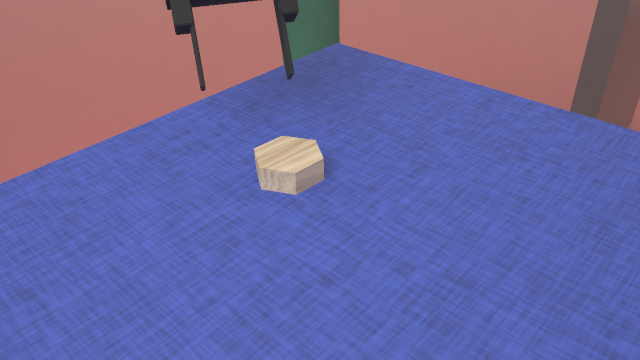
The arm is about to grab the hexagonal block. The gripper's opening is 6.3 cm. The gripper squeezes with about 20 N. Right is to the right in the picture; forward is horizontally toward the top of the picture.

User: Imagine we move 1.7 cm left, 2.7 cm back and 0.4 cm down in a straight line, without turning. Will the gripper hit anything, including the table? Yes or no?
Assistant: No
